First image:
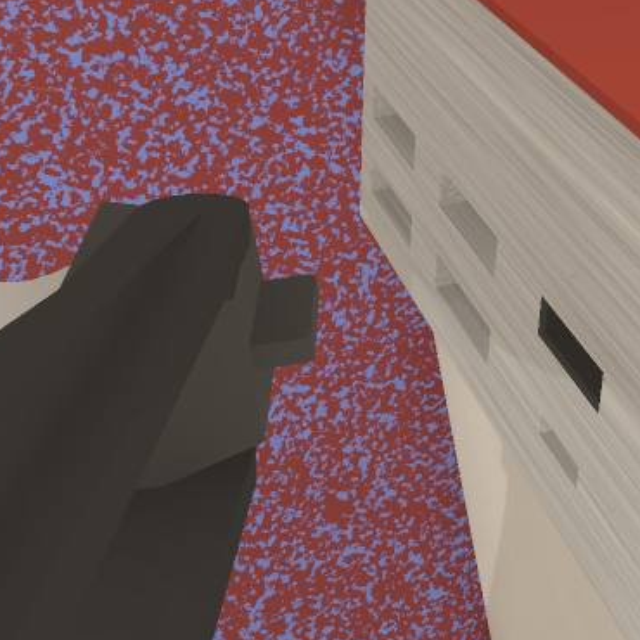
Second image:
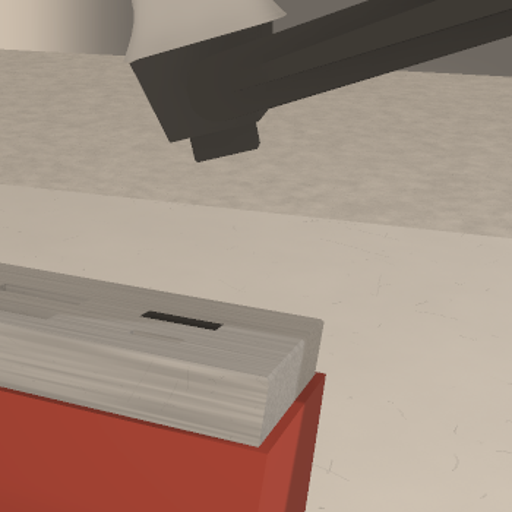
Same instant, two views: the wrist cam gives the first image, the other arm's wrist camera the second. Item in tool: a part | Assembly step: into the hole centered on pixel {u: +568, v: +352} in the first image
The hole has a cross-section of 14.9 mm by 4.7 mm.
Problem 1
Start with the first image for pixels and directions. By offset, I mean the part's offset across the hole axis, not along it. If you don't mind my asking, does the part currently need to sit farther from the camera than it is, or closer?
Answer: farther
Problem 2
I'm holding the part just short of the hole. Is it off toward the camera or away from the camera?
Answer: It's off toward the camera.
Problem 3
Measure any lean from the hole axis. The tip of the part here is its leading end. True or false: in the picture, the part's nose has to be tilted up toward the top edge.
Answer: True
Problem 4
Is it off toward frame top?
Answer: Yes
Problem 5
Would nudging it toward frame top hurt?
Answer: Yes
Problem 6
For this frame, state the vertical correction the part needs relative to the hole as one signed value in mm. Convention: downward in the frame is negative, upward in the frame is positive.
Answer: -9.5 mm
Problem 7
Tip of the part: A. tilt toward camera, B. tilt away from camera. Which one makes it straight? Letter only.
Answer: B
